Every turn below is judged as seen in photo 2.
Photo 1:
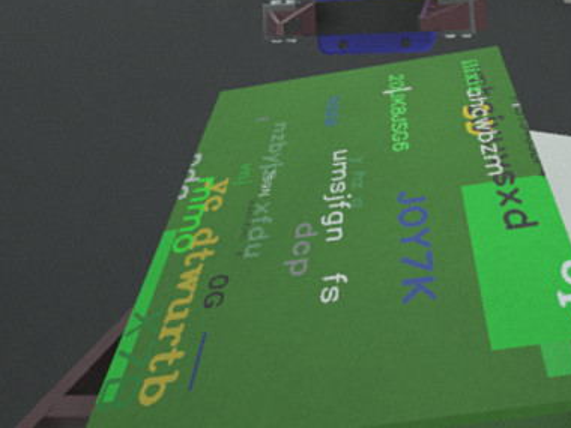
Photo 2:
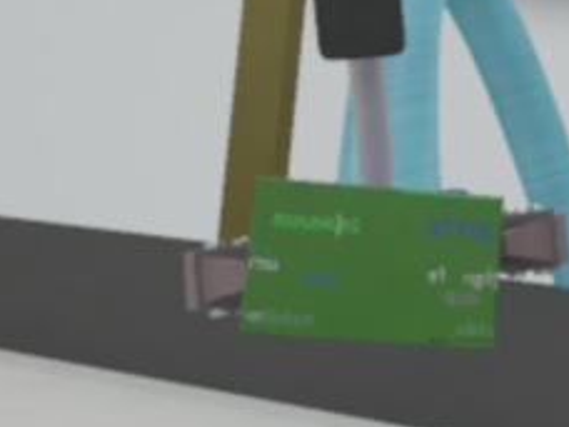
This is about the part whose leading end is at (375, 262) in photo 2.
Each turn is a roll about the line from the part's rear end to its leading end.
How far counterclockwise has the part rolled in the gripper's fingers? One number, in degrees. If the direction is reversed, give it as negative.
-11
